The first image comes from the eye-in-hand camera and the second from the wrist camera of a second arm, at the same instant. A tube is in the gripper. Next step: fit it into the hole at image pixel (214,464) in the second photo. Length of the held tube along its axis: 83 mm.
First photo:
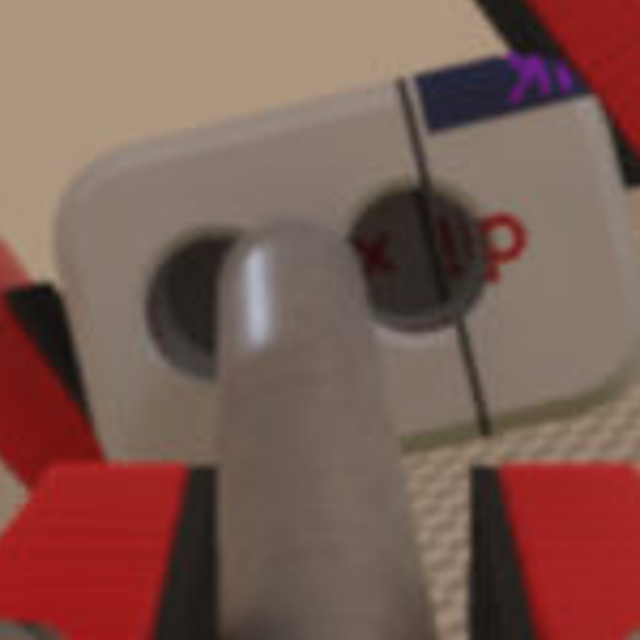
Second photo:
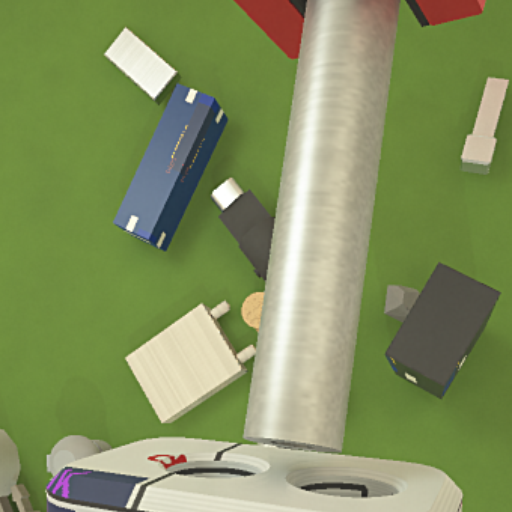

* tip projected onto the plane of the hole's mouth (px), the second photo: [290, 474]
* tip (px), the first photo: [291, 287]
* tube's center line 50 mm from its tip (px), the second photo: [350, 24]
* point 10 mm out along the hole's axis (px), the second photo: [216, 378]
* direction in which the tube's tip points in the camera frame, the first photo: [-0.02, -0.28, 0.96]
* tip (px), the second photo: [292, 445]

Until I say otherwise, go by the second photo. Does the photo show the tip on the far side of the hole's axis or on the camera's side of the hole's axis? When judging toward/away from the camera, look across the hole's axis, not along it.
camera's side
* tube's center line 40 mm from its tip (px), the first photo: [315, 541]

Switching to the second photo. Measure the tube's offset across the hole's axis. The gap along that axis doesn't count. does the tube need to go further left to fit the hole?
yes

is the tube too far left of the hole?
no
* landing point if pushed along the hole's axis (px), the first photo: [292, 284]
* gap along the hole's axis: 3.4 mm
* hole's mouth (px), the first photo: [416, 261]

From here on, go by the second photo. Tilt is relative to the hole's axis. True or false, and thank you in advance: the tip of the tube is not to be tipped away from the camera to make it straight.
False

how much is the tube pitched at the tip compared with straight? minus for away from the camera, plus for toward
+15°
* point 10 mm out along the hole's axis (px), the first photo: [422, 269]

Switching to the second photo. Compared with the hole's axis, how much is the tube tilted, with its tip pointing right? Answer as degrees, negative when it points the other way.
-7
